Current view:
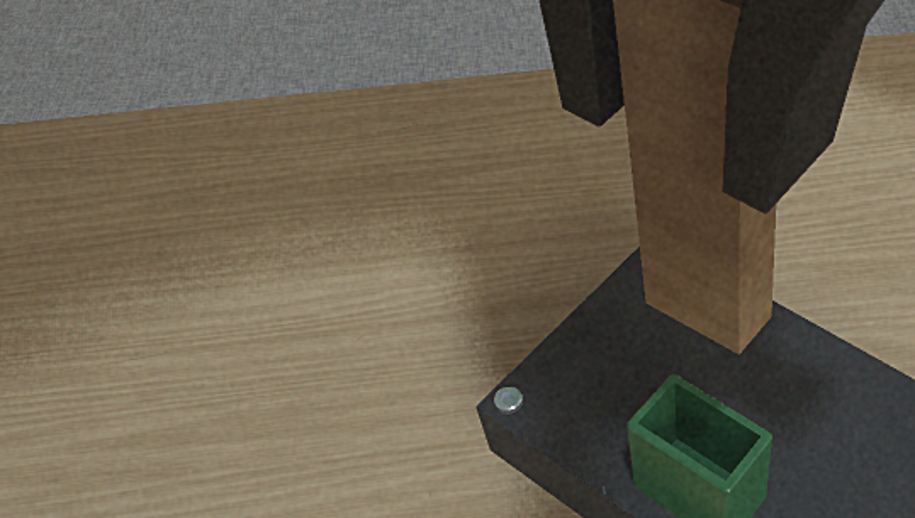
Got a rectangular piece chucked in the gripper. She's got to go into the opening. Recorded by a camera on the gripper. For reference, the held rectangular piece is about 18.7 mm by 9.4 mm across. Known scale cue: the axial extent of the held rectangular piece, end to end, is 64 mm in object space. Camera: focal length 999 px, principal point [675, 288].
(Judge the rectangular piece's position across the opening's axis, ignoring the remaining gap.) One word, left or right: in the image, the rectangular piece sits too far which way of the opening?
right
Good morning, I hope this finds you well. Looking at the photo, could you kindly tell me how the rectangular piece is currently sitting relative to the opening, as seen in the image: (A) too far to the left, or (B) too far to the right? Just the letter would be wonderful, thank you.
B
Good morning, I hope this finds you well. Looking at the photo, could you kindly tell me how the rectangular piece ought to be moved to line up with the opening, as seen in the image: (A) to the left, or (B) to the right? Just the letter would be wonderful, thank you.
A
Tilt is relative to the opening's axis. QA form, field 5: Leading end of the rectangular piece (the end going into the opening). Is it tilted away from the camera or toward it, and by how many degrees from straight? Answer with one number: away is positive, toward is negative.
-2°
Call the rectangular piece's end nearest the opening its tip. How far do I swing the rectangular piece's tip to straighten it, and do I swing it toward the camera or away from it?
2°, away from the camera
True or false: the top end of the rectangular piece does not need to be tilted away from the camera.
True
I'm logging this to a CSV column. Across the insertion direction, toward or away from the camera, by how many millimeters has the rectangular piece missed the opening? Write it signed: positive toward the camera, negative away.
0.8
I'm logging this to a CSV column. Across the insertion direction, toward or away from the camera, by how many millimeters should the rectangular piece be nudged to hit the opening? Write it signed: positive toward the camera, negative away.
-0.8
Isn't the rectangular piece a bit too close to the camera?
Yes
